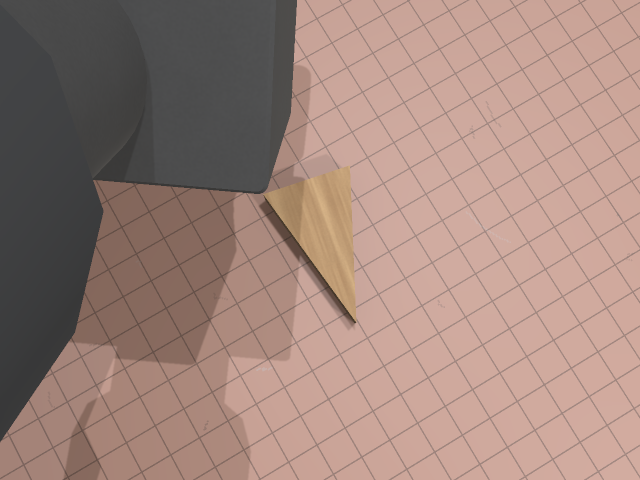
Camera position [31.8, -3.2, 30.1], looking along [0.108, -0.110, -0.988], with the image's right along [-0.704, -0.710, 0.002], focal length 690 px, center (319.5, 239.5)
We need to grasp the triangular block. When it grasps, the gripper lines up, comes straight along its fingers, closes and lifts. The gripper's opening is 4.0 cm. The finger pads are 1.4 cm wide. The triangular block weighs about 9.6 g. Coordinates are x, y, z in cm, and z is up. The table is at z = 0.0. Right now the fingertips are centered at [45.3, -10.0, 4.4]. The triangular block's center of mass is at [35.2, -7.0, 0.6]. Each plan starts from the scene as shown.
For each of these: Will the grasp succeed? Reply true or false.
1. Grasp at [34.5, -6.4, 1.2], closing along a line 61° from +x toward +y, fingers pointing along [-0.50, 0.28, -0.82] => true
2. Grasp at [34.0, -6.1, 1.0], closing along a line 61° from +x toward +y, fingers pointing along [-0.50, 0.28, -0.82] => true
